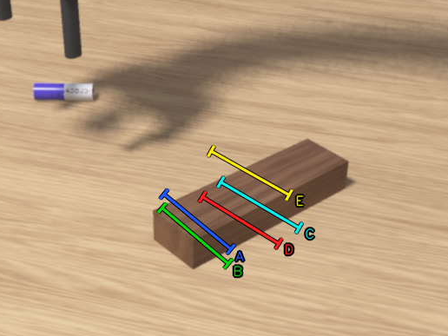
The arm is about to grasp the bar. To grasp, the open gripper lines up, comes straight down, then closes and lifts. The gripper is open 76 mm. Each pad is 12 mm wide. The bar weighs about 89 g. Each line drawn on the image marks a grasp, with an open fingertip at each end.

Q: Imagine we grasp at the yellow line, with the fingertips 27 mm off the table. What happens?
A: The fingers miss it, and close on air.
